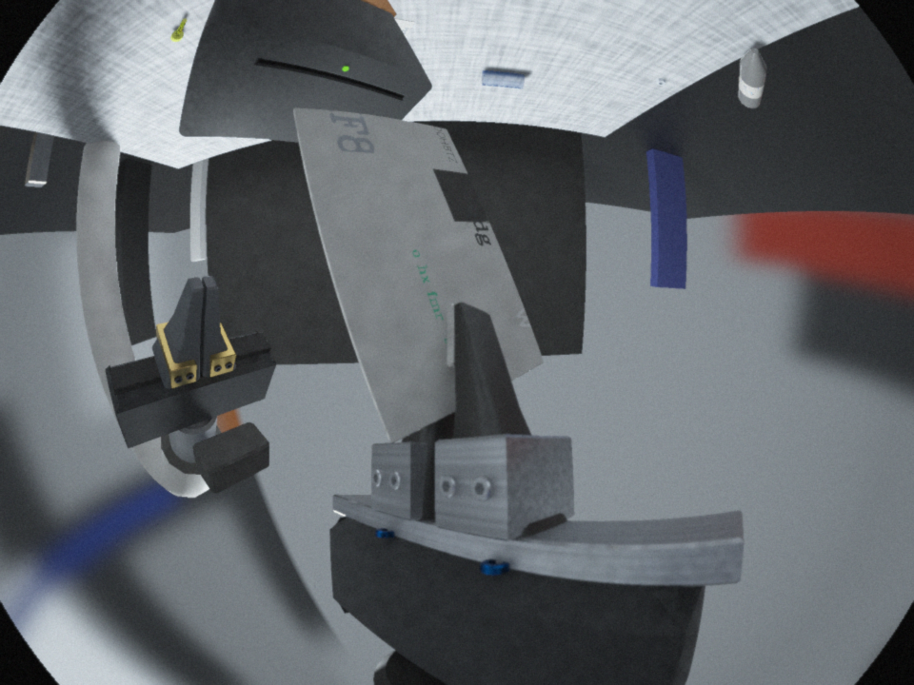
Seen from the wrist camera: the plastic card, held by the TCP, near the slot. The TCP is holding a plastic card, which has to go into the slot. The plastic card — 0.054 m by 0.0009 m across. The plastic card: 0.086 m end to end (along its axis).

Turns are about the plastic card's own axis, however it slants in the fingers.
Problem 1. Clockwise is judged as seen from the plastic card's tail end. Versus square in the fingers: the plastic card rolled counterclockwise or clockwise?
counterclockwise

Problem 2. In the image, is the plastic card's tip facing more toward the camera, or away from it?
away

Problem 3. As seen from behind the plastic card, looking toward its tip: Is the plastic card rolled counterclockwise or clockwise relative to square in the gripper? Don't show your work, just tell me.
counterclockwise
